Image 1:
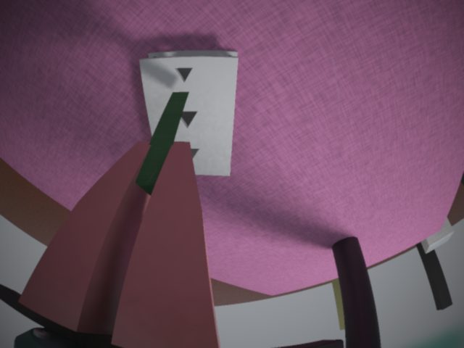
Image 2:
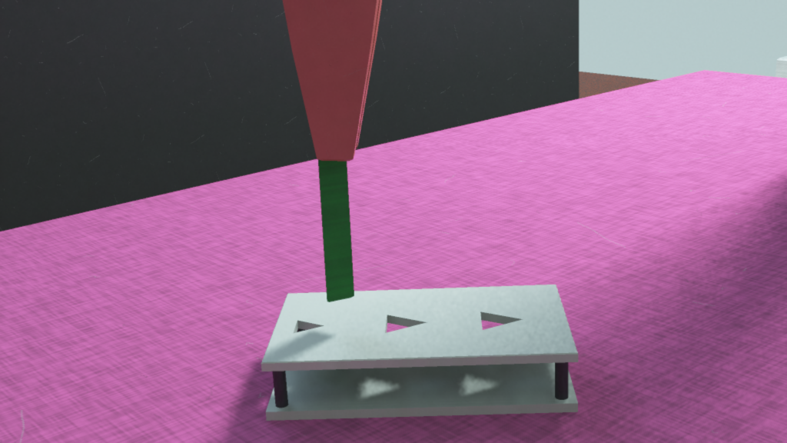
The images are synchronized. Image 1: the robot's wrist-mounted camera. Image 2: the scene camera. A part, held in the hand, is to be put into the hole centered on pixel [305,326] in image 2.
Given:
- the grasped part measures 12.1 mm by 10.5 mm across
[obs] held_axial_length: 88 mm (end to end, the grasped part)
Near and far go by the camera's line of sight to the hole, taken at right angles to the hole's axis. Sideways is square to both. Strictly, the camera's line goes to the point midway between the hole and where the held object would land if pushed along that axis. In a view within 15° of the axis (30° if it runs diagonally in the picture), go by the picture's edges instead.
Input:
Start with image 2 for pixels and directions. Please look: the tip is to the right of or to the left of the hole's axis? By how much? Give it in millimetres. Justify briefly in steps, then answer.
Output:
Tip at (337, 298), hole at (305, 326)
Gap along the axis ≈ 11.8 mm
Pushed straight in, it lands at (339, 325)
Its miss has a component of 34.1 px to the right
Scale that way ≈ 2.47 px/mm
Offset = 34.1 / 2.47 = 13.8 mm
Answer: right, 13.8 mm
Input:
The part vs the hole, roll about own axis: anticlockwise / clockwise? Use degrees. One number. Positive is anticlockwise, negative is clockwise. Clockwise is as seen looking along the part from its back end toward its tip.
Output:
0
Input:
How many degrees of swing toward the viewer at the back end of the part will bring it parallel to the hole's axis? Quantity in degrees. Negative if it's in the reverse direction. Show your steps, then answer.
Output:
If it were straight, the part would be seen about 69° from end-on
It's seen about 72° from end-on
Its back end leans 72 - 69 = 3° away from the viewer, so its tip points toward the viewer
Answer: 3
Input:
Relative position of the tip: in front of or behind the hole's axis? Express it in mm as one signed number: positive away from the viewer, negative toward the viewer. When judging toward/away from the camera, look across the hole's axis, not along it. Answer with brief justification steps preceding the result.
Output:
Image 2: tip at (337, 298), hole at (305, 326)
Image 1: tip at (181, 95), hole at (183, 72)
Let g be the gap along the axis, d the offset away from image 2's camera, and s the offset to the right in image 2
s ≈ 13.8 mm
In image 2 it looks 10.1 mm out along the axis: 0.93 g + 0.38 d - 0.01 s = 10.1
In image 1 it looks 14.9 mm out along the axis: 0.35 g - 0.63 d + 0.69 s = 14.9
Solving: g = 11.8 mm, d = -2.0 mm
Answer: -2.0
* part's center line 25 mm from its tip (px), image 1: (175, 111)
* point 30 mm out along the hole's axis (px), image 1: (174, 87)
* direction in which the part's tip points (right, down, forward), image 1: [-0.05, -0.72, 0.69]
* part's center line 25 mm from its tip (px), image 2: (333, 238)
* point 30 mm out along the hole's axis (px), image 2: (299, 256)
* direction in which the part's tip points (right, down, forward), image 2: [0.04, 0.97, 0.25]
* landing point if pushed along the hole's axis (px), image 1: (184, 89)
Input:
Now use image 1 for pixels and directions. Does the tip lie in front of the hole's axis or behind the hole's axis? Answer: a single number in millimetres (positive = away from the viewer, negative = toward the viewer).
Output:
11.9
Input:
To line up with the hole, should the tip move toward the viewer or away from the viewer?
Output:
toward
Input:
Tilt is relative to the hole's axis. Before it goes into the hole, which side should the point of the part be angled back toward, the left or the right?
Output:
It should be angled back toward the right.
